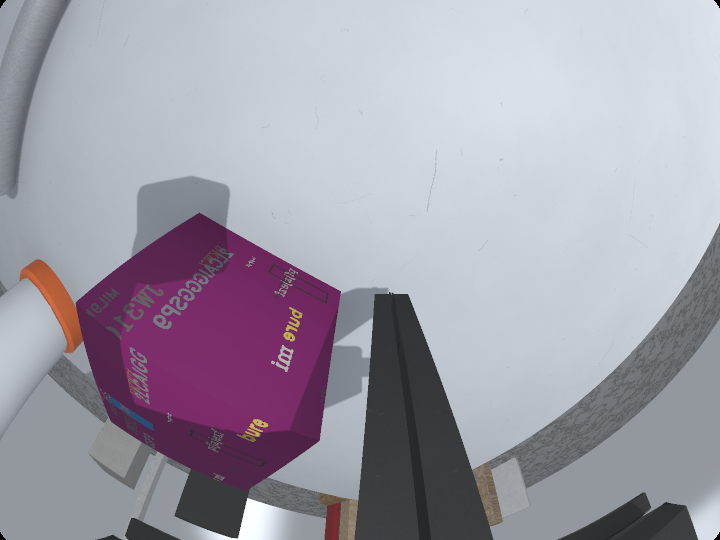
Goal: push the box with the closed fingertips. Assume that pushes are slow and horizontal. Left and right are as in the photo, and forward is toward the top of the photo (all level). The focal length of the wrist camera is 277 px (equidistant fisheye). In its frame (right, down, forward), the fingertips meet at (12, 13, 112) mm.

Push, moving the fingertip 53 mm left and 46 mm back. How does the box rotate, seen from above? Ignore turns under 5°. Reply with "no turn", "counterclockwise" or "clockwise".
clockwise

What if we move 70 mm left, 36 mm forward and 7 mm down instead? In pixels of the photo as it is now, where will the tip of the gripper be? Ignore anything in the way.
(221, 215)

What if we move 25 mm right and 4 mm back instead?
(447, 309)
